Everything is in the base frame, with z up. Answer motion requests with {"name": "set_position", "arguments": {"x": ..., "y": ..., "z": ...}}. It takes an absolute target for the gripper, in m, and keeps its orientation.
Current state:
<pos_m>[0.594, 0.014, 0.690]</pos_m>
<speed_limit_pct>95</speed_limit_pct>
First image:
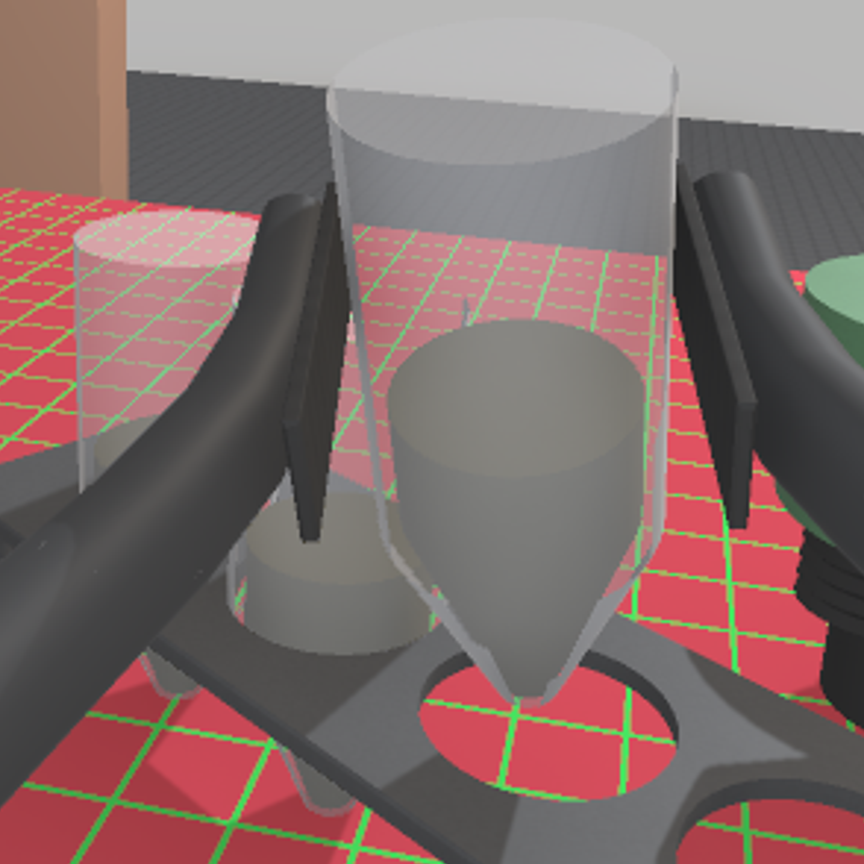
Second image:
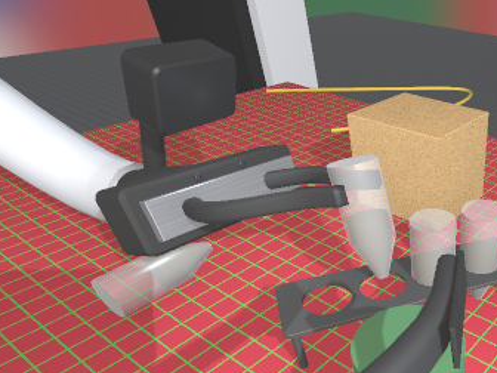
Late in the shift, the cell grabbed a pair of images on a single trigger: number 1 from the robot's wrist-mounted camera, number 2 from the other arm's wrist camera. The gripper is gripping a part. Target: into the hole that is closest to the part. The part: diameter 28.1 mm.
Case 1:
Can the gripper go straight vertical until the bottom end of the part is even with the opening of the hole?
{"name": "set_position", "arguments": {"x": 0.594, "y": 0.014, "z": 0.686}}
